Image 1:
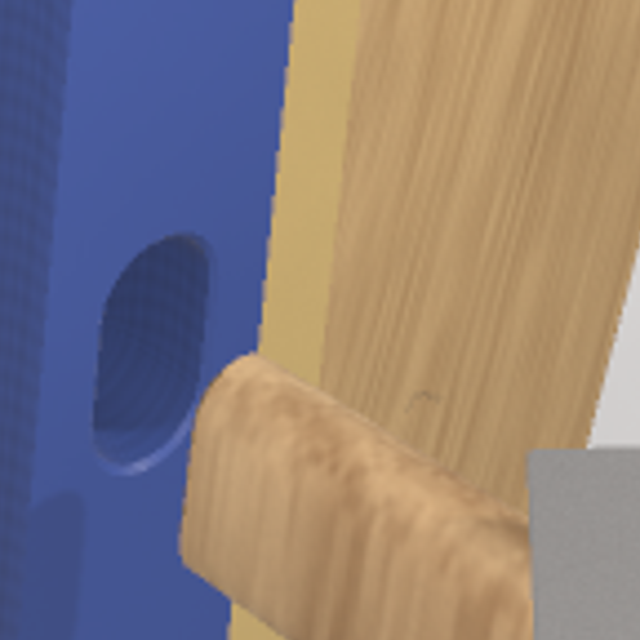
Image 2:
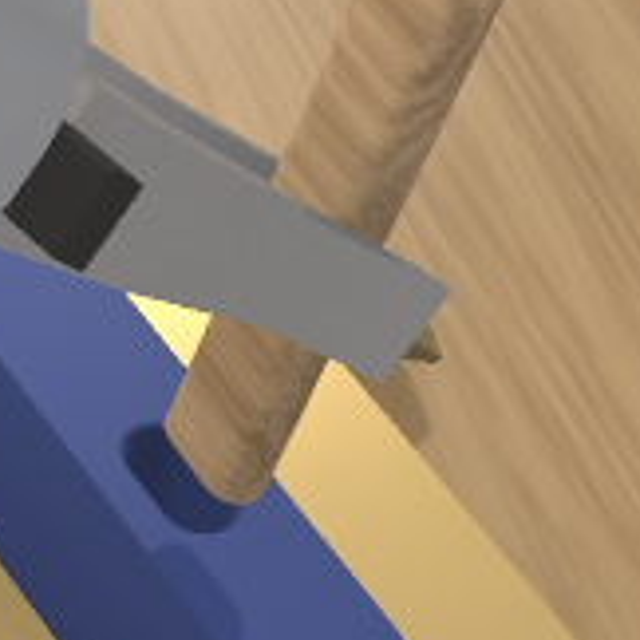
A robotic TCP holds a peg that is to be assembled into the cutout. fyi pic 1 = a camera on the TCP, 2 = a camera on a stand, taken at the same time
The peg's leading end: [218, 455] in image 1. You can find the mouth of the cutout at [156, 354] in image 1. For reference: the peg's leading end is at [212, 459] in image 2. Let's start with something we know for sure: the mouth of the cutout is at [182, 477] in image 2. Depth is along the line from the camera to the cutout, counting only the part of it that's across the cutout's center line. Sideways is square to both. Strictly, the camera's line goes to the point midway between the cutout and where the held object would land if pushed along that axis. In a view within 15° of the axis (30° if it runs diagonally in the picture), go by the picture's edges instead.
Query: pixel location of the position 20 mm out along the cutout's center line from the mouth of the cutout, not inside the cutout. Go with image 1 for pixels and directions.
[319, 484]
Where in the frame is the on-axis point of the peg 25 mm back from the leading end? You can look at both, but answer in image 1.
[475, 628]
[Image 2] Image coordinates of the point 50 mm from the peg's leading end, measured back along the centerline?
[334, 197]
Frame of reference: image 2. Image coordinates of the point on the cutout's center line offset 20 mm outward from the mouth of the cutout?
[209, 383]
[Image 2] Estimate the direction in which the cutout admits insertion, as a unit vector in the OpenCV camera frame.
[-0.03, 0.62, 0.78]
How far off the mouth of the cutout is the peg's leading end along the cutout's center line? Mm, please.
9 mm
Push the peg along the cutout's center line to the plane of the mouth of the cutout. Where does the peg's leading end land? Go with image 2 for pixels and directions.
[200, 498]
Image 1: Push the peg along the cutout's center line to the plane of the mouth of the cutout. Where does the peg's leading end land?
[153, 401]
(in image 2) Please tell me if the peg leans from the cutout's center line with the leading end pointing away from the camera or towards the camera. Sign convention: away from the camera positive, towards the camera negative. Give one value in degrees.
-5
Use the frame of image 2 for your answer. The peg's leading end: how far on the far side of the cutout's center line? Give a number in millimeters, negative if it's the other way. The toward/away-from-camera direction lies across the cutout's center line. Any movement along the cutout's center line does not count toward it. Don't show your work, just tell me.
-3
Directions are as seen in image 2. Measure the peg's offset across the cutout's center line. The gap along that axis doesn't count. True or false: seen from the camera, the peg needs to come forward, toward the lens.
False
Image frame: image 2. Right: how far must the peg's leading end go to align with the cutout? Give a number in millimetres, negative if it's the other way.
-3
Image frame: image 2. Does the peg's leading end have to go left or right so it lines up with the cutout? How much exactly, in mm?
left, 3 mm
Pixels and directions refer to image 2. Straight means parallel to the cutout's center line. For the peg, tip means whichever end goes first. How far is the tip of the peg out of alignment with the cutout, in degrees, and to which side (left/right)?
6 degrees, left
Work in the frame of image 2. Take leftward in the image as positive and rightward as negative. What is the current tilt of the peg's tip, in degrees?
6°
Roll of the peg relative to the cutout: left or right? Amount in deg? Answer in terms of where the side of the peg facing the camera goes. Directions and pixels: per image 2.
left, 1°
